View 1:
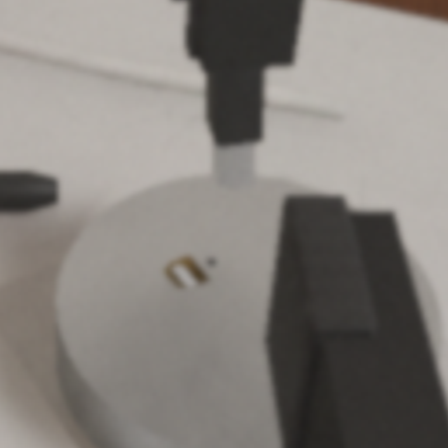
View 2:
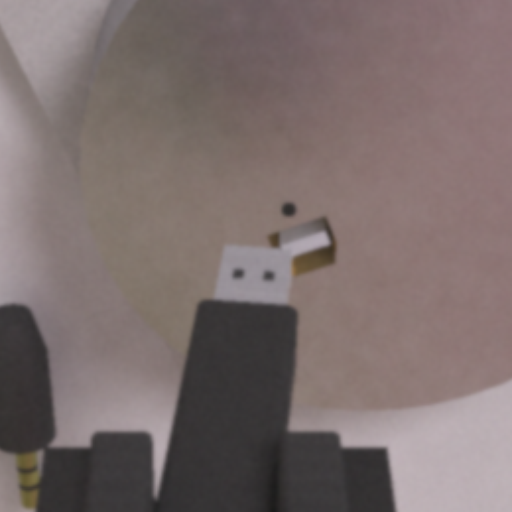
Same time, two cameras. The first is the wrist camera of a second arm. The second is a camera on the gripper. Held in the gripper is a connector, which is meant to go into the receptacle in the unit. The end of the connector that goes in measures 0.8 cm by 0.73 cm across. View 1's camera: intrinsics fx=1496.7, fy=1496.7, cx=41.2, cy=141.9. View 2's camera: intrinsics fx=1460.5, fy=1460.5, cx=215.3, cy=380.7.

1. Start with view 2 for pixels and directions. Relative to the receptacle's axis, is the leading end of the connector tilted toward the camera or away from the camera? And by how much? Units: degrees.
Toward, 2 deg
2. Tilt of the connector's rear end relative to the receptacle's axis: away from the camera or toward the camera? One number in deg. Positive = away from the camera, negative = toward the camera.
2
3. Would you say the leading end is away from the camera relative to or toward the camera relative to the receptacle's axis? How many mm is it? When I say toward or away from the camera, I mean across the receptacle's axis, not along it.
Toward, 10.3 mm
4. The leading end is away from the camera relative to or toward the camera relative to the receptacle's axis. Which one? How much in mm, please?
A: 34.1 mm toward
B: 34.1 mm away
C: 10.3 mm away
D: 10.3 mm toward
D
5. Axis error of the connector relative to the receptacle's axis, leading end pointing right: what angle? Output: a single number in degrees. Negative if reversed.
7
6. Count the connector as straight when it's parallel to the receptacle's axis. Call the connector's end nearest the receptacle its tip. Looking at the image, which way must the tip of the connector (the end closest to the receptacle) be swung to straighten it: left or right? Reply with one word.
left
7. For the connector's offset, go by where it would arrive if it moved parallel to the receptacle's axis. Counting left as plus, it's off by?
6.2 mm
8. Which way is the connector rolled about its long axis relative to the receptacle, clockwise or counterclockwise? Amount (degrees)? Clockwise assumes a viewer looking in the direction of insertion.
Clockwise, 21 deg
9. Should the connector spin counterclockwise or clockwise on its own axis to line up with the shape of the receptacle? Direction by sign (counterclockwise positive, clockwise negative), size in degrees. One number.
21
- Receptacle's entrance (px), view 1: (185, 273)
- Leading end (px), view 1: (232, 178)
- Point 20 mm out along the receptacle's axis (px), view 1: (192, 205)
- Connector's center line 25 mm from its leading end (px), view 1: (234, 76)
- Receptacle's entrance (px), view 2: (305, 248)
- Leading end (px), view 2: (258, 270)
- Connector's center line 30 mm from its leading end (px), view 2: (229, 443)
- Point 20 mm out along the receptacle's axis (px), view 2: (313, 337)
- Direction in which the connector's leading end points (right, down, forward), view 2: [0.12, -0.66, 0.75]
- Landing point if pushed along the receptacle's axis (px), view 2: (254, 185)
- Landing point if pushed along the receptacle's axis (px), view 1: (223, 246)
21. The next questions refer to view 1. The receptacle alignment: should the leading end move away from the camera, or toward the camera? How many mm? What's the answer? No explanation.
Toward, 9.4 mm
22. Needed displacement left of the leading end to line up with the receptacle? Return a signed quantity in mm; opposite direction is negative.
7.4
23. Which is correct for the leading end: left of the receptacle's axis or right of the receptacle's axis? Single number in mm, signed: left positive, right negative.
-7.4
